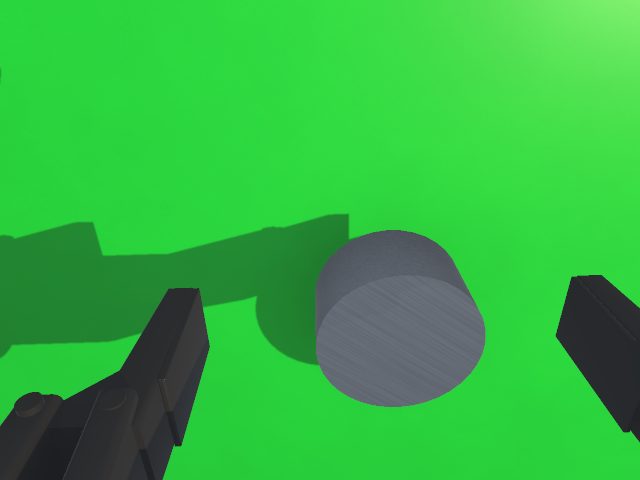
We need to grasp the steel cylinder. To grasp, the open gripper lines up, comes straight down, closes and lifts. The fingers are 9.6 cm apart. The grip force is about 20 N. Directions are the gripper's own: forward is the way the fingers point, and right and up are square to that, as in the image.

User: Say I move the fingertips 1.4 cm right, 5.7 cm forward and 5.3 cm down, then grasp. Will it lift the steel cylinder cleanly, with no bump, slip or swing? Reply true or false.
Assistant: true

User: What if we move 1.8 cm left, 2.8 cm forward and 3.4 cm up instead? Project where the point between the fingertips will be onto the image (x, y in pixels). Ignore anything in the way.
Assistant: (313, 159)

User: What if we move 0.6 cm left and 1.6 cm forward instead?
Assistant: (357, 281)

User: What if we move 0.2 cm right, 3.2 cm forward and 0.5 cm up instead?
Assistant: (377, 241)

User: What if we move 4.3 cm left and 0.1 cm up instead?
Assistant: (224, 313)
